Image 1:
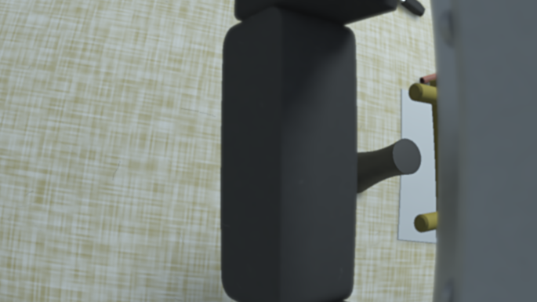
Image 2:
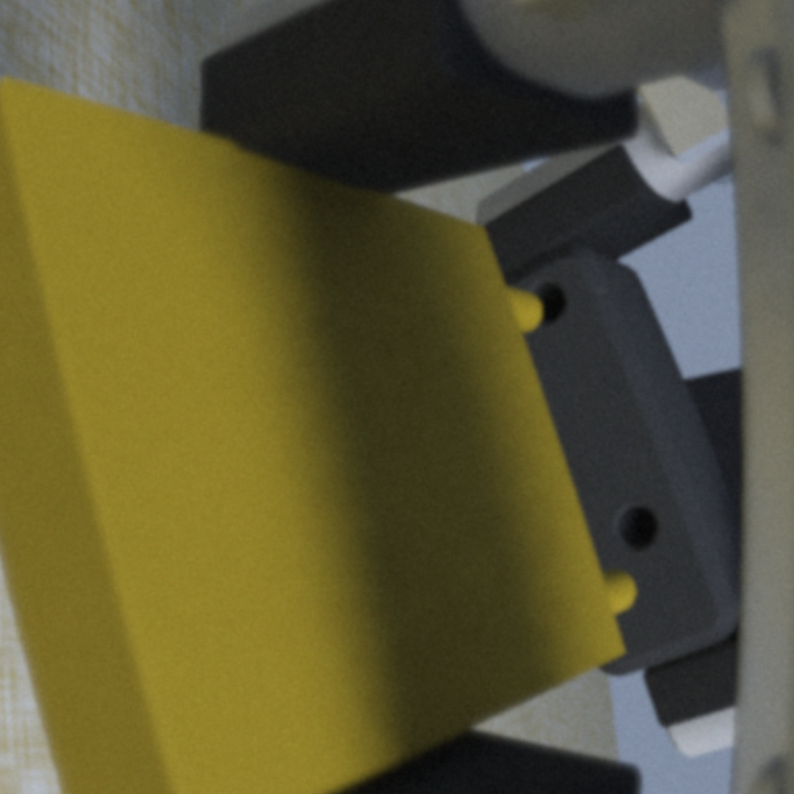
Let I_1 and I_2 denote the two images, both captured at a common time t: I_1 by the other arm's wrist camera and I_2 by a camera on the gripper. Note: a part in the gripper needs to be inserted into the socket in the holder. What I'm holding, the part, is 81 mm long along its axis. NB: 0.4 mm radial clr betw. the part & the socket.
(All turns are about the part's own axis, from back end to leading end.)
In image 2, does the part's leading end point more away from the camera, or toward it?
Away
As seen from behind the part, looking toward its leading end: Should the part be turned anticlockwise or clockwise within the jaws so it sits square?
Clockwise
